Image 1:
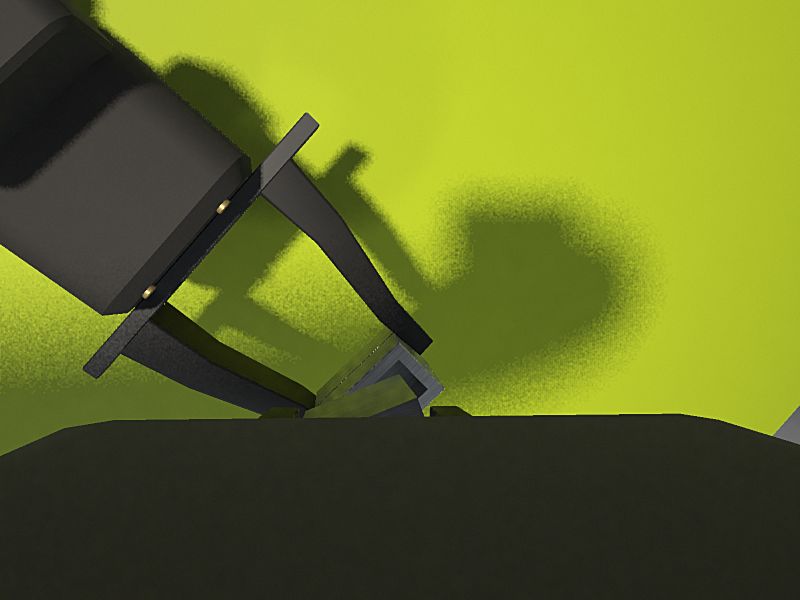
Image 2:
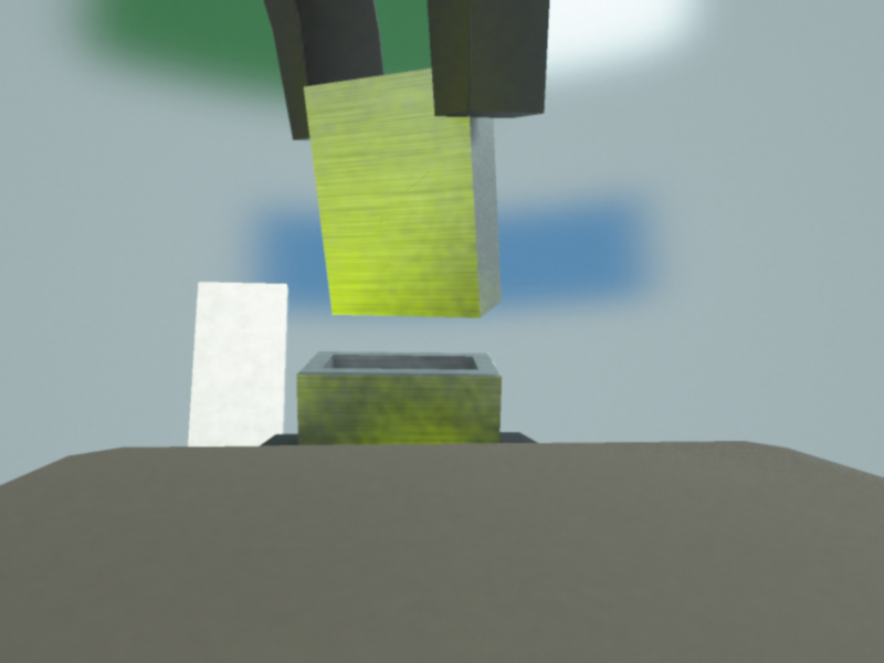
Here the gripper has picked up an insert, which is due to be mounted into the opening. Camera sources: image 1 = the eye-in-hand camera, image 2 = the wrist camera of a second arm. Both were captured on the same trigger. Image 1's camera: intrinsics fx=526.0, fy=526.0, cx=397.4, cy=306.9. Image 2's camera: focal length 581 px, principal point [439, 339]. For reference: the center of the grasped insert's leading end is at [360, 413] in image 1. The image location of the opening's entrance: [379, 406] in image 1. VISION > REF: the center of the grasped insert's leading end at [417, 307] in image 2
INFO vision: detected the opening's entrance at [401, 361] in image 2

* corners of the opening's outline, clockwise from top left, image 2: [333, 354], [472, 356], [478, 369], [322, 368]

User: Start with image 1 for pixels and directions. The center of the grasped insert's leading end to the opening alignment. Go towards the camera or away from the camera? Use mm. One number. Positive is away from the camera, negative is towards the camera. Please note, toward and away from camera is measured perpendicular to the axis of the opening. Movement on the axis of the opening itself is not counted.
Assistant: +3.6

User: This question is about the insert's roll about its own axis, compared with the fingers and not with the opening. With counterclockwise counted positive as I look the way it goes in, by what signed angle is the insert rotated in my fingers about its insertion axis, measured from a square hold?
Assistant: 21°
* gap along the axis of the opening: 12.2 mm
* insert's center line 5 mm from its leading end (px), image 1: [361, 416]
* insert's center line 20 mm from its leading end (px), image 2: [408, 204]
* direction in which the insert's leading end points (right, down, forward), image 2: [0.07, 0.96, 0.27]
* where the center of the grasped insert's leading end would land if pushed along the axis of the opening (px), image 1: [359, 400]
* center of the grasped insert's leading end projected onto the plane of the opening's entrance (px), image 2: [416, 368]
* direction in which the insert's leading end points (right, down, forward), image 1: [-0.10, 0.00, 1.00]

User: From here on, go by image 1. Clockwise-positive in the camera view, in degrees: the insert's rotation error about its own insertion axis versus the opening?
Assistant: 23°

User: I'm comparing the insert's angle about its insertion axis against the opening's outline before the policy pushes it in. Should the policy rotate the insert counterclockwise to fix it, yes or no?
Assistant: Yes.
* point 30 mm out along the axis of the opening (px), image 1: [388, 442]
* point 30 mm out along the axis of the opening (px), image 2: [402, 217]

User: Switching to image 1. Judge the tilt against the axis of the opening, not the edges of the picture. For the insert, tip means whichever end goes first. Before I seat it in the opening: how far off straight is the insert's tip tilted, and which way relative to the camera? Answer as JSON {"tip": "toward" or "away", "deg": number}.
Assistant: {"tip": "away", "deg": 8}

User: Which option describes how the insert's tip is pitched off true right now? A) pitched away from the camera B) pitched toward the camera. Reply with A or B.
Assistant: A

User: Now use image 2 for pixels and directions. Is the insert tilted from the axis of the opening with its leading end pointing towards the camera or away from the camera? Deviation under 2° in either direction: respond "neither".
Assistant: away

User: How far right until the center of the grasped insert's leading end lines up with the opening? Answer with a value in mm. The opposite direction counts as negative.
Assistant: -3.0
